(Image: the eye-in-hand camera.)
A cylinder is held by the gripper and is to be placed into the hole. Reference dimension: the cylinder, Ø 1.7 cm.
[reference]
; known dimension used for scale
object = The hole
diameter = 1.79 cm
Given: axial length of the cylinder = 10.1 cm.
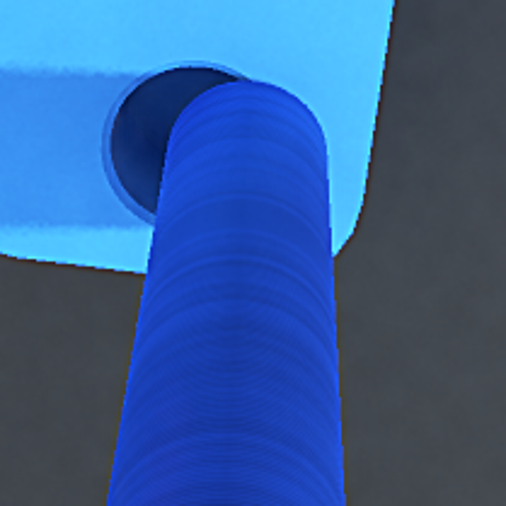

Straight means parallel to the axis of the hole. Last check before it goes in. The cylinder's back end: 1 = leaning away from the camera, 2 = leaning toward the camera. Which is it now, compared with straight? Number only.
1
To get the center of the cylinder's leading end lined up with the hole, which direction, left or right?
Left
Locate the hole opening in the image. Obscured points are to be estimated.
(193, 149)
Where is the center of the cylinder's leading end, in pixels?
(247, 156)
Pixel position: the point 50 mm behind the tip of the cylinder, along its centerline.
(233, 393)
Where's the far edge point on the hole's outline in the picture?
(184, 227)
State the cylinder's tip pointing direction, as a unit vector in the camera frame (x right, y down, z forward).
[-0.02, -0.27, 0.96]
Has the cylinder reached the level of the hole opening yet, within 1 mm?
Yes
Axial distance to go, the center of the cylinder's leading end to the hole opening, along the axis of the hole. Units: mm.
0.4 mm
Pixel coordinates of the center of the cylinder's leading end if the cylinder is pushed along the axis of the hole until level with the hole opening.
(247, 154)
